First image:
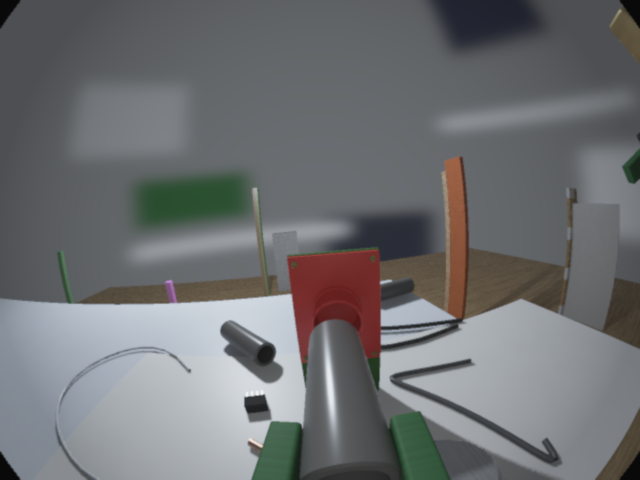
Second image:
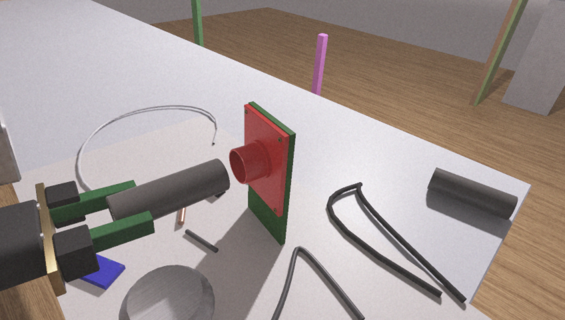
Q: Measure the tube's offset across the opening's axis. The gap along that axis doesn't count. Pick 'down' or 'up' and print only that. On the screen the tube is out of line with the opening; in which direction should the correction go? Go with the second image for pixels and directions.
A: up

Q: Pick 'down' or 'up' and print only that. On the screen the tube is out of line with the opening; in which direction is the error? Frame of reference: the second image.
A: down

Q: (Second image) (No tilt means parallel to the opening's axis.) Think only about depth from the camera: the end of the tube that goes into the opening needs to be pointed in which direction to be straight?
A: Toward the camera

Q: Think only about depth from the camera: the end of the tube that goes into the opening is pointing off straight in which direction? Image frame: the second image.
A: Away from the camera

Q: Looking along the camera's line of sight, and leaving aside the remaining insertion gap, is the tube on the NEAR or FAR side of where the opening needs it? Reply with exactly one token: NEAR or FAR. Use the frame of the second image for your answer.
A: FAR

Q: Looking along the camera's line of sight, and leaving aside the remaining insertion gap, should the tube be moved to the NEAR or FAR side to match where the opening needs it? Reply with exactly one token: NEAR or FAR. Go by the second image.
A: NEAR

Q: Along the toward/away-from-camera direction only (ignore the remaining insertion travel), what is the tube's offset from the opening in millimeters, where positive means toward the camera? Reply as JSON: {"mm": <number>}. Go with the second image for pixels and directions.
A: {"mm": -5}

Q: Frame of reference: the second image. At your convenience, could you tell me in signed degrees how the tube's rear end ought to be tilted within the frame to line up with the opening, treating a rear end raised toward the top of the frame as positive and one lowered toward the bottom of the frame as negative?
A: +2°

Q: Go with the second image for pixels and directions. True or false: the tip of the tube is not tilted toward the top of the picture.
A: False
